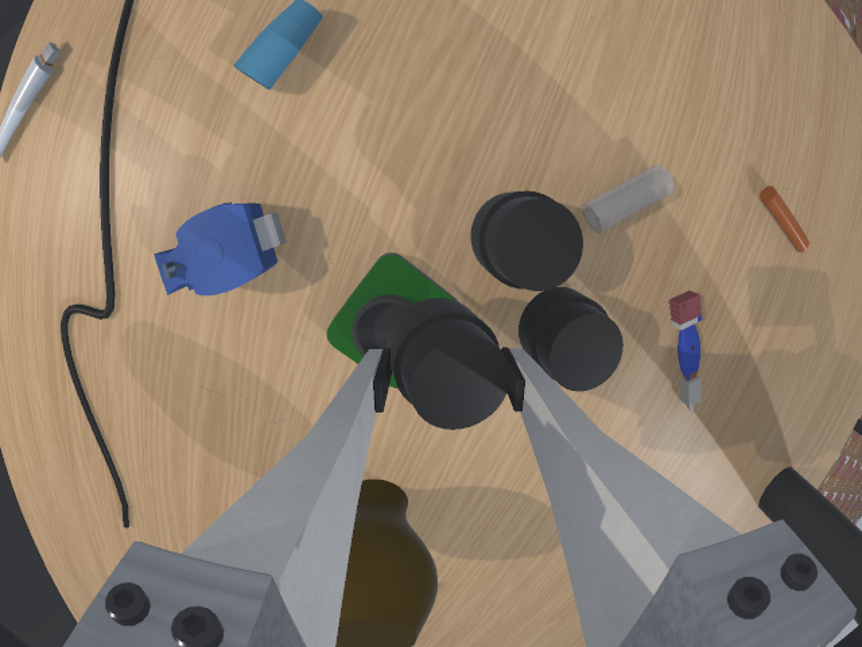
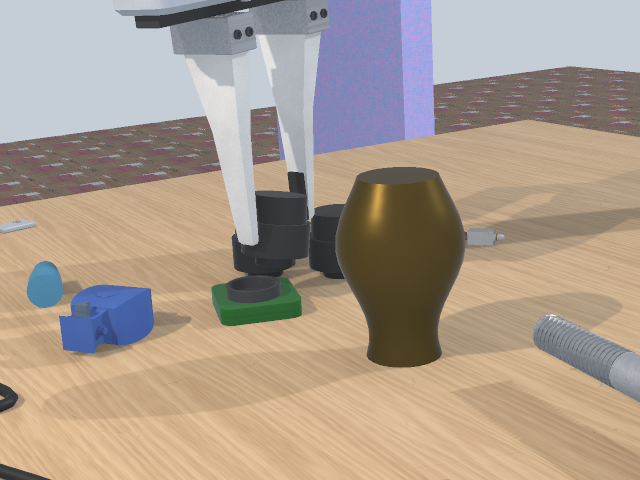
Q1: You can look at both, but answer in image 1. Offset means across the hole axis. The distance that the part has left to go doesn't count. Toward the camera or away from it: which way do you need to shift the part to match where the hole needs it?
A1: Toward

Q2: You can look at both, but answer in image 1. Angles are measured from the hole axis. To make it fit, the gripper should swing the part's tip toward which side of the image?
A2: Right

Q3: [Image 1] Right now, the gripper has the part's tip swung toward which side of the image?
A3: Left

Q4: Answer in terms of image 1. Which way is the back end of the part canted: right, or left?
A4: It's canted right.

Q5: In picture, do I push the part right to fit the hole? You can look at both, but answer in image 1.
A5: No

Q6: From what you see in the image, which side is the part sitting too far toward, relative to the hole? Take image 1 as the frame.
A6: The right

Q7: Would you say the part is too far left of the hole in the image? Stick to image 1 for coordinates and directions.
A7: No

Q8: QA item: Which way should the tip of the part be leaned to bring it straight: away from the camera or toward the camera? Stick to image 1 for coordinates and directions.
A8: The tip should be leaned 2° away from the camera.

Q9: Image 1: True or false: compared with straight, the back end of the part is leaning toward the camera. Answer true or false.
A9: false

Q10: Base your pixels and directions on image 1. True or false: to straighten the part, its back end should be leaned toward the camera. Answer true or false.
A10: true
